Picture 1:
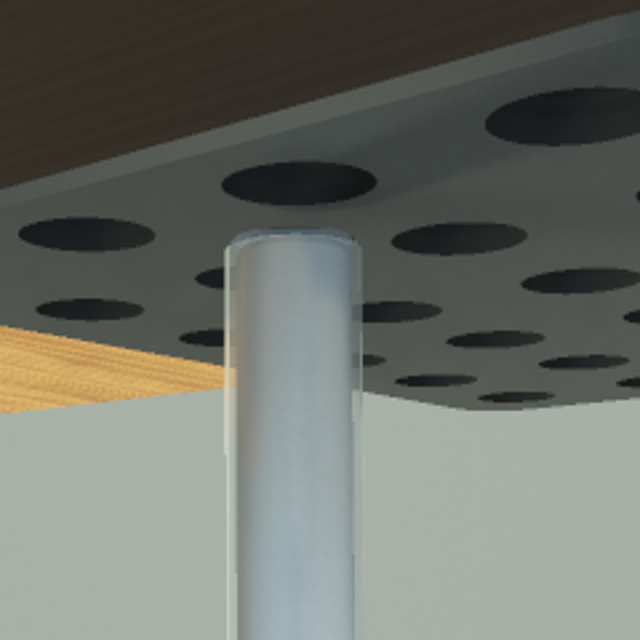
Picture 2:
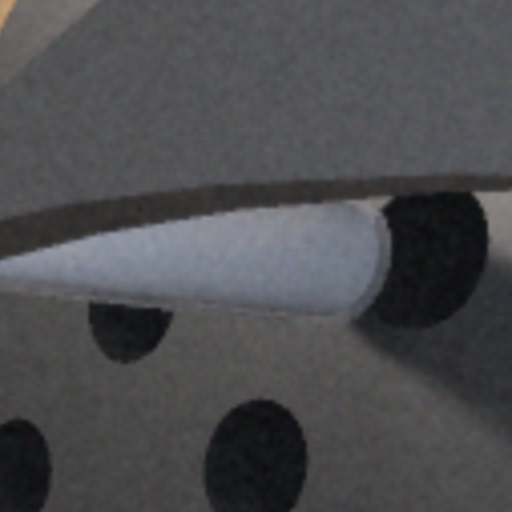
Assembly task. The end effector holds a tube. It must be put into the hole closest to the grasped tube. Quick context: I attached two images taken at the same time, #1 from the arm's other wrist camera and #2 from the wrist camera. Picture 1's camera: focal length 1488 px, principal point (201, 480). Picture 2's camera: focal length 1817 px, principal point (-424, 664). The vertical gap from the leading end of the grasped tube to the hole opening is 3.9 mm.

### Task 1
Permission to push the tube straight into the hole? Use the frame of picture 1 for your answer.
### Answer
No. Move the tube 1 mm right and 6 mm toward the camera. Then slide it straight in.
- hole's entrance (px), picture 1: (299, 184)
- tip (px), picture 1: (293, 241)
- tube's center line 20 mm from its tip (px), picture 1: (294, 439)
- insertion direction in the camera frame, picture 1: [-0.01, -1.00, 0.08]
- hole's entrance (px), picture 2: (422, 254)
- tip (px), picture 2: (342, 261)
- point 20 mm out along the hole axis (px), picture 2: (274, 234)
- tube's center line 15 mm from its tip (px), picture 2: (232, 246)
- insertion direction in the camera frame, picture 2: [0.90, 0.00, 0.43]
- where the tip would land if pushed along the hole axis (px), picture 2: (369, 264)
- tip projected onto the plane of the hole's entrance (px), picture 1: (292, 202)
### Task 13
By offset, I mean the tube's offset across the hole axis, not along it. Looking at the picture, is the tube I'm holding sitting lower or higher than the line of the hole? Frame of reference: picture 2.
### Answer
lower
